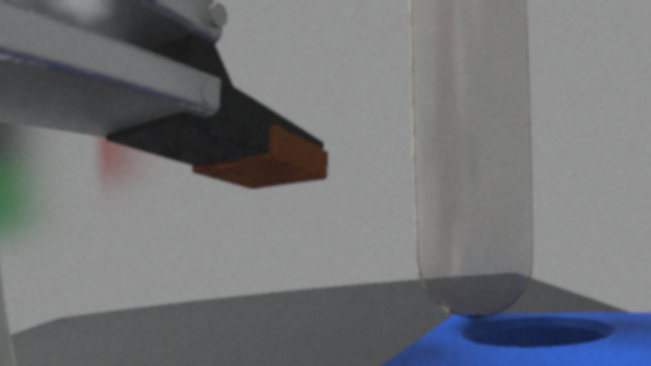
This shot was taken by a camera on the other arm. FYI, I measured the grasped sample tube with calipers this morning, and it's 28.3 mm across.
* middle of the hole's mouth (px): (538, 330)
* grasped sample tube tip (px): (476, 316)
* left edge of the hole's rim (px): (470, 333)
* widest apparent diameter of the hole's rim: 136 px
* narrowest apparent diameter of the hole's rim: 27 px
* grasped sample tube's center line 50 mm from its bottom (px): (471, 111)
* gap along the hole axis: 1.7 mm
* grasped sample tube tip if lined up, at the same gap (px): (538, 322)
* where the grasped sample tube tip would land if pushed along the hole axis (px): (476, 323)

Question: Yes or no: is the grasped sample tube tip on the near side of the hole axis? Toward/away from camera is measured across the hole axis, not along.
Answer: no

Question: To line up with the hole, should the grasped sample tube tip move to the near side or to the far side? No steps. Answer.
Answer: near side

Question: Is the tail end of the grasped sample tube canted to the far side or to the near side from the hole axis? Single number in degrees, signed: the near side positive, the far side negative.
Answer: 1

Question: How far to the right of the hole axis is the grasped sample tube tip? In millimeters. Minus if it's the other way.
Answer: -14.3

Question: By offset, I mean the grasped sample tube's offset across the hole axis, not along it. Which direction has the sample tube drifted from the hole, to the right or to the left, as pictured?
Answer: It has drifted to the left.
